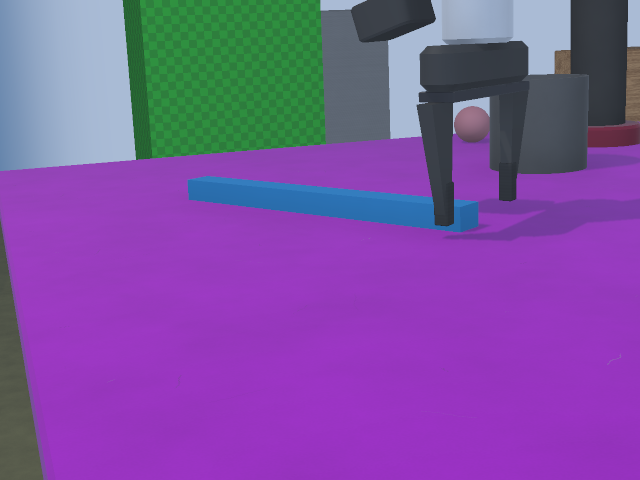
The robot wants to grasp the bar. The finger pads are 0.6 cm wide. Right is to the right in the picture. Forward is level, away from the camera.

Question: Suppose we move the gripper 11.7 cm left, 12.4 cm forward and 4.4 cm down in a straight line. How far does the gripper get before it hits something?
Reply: About 3.4 cm
